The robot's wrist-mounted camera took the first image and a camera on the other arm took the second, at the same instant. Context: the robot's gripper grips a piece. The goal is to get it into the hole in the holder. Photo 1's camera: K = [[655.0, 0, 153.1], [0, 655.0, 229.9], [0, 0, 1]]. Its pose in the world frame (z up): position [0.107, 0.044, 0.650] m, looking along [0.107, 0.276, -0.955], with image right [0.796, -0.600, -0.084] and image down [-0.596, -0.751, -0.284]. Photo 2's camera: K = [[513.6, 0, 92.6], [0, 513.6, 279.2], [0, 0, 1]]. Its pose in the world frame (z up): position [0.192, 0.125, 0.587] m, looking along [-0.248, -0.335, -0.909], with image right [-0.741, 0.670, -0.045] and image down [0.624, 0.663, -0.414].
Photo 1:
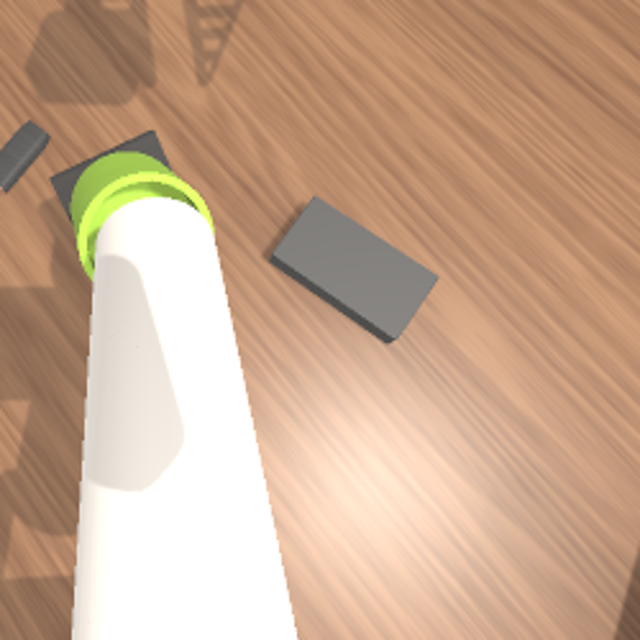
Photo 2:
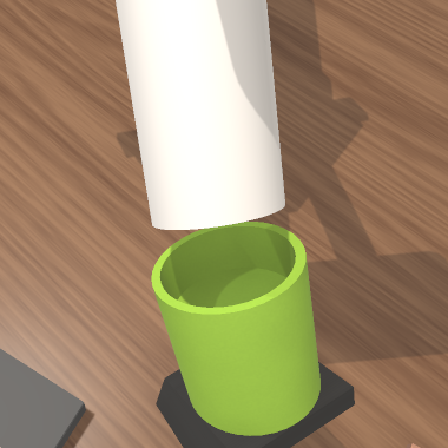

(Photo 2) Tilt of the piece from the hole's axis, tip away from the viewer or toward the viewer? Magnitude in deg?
Toward, 19.8°
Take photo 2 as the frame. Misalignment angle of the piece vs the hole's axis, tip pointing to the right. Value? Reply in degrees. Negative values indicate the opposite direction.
-4.9
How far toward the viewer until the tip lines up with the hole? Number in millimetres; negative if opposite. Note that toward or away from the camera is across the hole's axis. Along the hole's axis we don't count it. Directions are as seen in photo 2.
-2
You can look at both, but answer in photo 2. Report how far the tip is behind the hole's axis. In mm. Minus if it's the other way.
-2
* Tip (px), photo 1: (155, 248)
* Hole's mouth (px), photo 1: (147, 240)
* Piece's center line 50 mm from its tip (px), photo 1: (164, 379)
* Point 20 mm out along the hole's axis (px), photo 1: (158, 258)
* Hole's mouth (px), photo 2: (224, 263)
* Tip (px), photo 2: (216, 213)
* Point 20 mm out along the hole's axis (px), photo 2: (211, 202)
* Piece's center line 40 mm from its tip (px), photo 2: (195, 49)
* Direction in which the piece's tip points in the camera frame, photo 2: [0.19, 0.95, 0.26]
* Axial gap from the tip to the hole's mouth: 18 mm
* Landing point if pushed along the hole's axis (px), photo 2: (228, 267)
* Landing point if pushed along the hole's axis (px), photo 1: (145, 233)
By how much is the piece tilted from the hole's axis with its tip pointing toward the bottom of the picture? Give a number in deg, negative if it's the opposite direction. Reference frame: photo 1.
-19.2
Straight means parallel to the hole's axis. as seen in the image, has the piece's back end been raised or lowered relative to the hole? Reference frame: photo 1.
it's been lowered.
